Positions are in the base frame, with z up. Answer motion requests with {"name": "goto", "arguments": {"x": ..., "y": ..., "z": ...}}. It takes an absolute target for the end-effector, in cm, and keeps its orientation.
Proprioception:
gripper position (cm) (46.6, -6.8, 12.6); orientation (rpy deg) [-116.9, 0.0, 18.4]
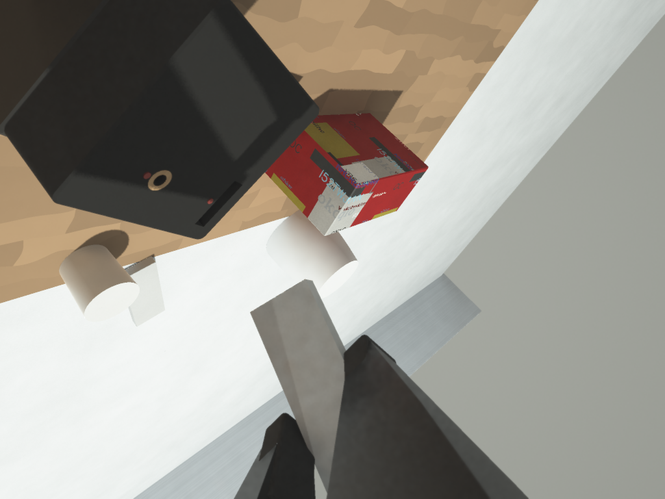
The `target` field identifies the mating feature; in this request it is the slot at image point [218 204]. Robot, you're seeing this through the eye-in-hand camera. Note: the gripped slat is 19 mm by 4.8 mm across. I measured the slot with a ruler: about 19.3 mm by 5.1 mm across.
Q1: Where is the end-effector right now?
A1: (46.6, -6.8, 12.6)

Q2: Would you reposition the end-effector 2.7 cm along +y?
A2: {"name": "goto", "arguments": {"x": 46.6, "y": -4.1, "z": 12.6}}
